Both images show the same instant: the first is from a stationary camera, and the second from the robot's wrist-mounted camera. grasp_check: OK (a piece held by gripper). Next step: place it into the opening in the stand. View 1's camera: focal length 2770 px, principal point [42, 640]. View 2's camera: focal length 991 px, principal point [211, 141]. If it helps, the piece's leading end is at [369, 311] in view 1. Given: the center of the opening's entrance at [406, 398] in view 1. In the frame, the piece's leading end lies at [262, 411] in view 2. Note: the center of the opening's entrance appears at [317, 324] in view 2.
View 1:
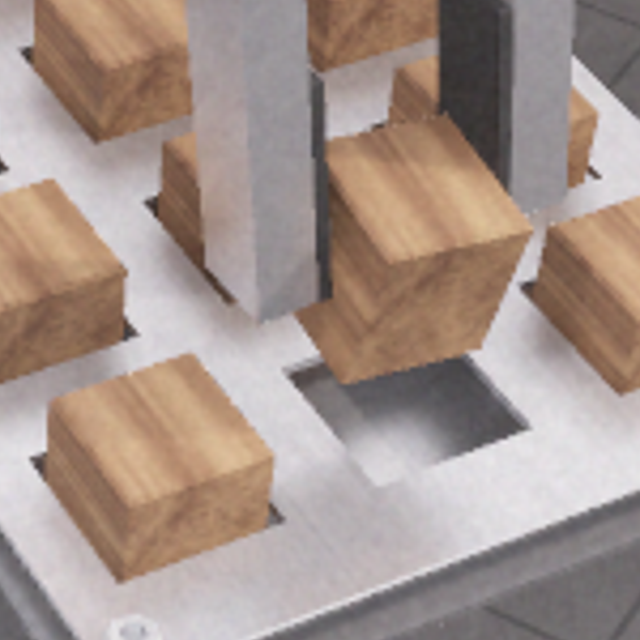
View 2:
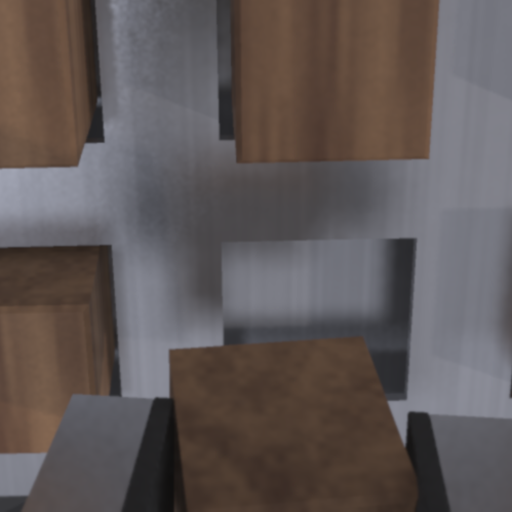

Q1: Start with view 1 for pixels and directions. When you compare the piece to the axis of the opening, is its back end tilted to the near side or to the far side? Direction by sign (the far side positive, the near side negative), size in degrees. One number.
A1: -1
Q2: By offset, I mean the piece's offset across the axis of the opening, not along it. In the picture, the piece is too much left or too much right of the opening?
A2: Too much left
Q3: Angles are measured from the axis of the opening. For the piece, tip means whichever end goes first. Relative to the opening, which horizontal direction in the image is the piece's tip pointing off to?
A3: Left
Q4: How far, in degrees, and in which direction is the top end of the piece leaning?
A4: 9° to the right
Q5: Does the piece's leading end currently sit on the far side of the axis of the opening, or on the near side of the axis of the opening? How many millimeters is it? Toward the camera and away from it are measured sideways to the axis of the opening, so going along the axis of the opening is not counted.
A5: near side, 4.7 mm
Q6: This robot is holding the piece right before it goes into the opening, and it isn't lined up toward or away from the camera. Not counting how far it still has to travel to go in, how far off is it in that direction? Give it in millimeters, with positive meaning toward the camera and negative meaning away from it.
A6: +4.7 mm
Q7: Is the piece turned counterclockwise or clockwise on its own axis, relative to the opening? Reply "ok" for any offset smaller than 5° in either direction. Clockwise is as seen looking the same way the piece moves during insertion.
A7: ok
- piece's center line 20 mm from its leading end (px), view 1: [414, 197]
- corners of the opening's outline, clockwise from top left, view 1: [279, 368], [432, 314], [534, 428], [377, 487]
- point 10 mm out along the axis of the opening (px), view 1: [416, 342]
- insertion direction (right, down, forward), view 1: [-0.03, 0.65, 0.76]
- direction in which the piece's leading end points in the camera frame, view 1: [-0.18, 0.60, 0.78]
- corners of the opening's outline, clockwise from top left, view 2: [221, 242], [417, 237], [406, 400], [224, 404]
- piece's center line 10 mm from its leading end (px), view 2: [277, 481]
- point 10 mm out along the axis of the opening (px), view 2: [326, 370]
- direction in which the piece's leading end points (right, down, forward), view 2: [-0.11, -0.48, 0.87]
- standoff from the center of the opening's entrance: 18.2 mm
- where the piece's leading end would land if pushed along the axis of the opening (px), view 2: [255, 322]
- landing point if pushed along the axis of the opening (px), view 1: [352, 415]
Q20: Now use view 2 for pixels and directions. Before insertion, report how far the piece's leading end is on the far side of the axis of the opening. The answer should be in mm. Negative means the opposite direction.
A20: -1.4
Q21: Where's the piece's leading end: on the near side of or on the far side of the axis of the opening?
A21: near side
